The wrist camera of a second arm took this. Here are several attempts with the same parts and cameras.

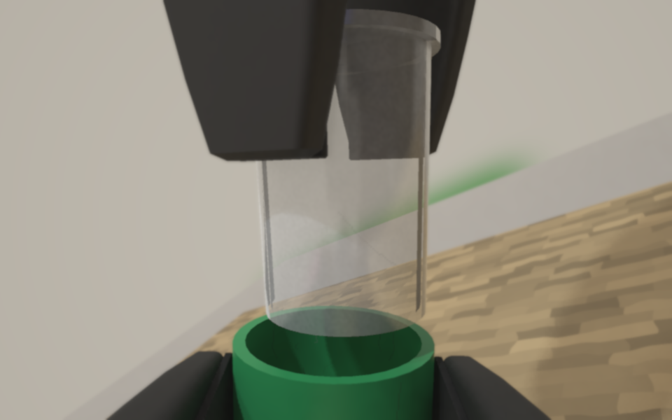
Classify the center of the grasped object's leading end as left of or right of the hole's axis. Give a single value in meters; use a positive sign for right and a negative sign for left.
+0.0022

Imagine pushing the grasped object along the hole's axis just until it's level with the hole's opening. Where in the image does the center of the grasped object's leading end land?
x=344, y=337

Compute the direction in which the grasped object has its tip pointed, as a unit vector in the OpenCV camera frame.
[0.03, 0.99, 0.11]

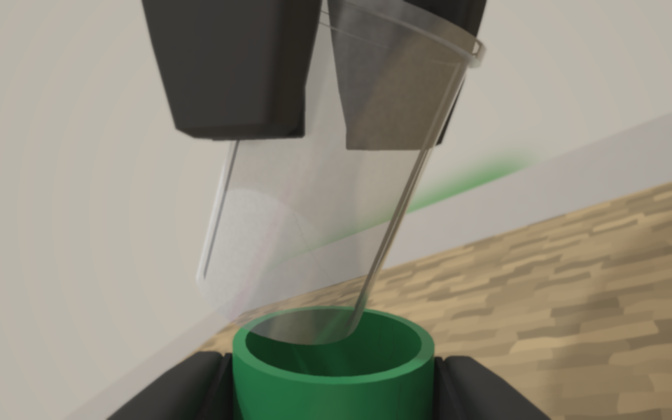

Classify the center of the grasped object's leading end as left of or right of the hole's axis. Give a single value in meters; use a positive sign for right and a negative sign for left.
-0.0099

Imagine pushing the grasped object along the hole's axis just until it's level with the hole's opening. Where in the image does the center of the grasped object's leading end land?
x=280, y=344

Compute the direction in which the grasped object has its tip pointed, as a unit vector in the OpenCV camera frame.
[-0.32, 0.91, 0.28]

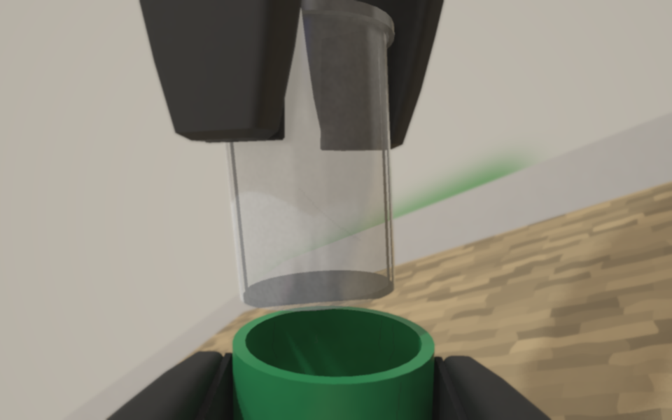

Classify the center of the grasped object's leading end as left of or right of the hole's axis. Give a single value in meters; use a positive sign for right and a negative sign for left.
-0.0030

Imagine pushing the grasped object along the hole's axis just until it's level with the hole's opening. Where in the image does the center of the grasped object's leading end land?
x=317, y=332

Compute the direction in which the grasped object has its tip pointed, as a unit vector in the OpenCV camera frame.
[0.07, 1.00, 0.06]

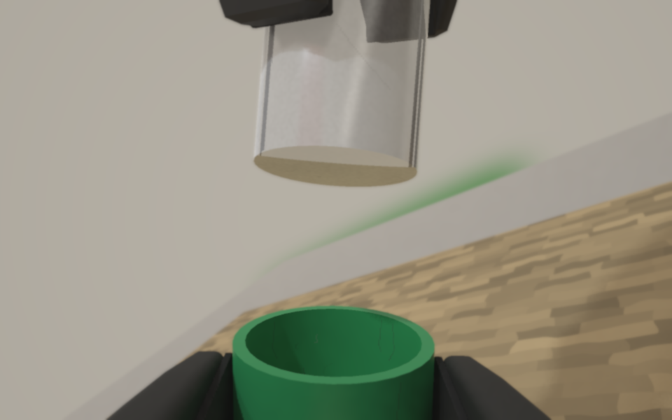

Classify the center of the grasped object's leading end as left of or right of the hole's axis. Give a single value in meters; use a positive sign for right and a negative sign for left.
-0.0001

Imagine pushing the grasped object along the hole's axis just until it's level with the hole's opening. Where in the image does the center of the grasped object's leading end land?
x=332, y=336

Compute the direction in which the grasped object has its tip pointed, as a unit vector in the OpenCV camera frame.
[-0.08, 0.99, -0.13]

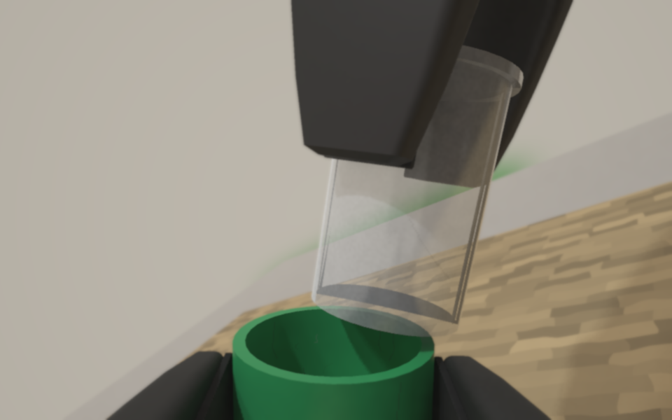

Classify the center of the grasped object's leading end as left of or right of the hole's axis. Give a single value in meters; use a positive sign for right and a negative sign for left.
+0.0099

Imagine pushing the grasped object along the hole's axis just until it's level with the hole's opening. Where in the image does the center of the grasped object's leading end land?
x=383, y=326

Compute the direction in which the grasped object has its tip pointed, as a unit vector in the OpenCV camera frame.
[-0.17, 0.98, 0.07]

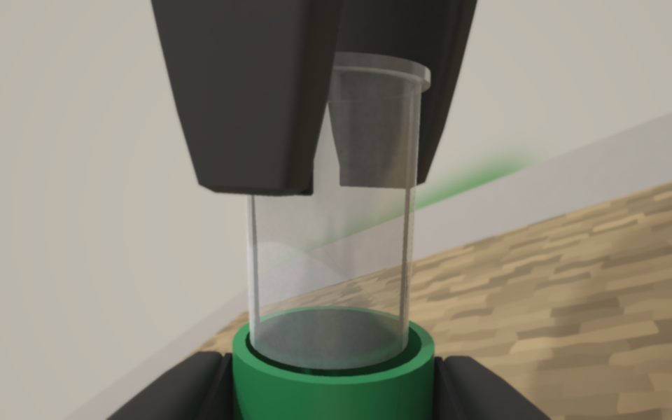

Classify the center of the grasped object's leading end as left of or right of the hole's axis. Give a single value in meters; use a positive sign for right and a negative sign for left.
-0.0009

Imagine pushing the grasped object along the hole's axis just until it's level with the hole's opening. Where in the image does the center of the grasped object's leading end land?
x=328, y=336

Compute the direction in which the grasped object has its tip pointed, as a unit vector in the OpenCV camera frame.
[-0.01, 0.99, 0.10]

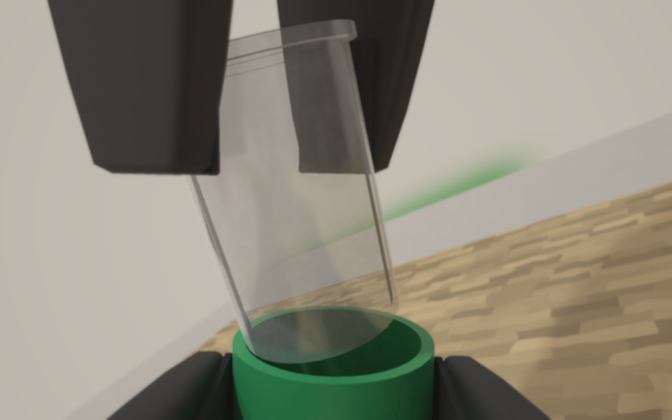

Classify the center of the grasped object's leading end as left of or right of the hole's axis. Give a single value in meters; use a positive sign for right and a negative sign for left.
-0.0023

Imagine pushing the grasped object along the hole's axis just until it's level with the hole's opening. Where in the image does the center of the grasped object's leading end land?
x=321, y=337

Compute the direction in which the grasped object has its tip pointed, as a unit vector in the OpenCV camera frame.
[0.24, 0.93, 0.28]

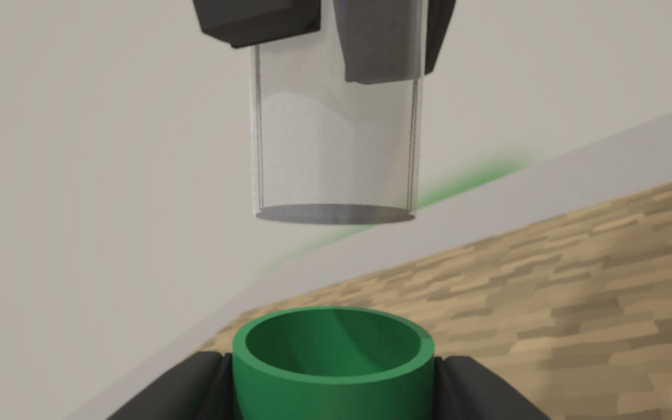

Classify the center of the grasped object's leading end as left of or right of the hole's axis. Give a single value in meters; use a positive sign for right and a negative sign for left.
0.0000

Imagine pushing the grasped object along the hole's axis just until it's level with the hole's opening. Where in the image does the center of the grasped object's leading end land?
x=333, y=336

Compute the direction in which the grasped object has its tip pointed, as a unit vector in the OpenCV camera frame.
[-0.01, 0.99, 0.10]
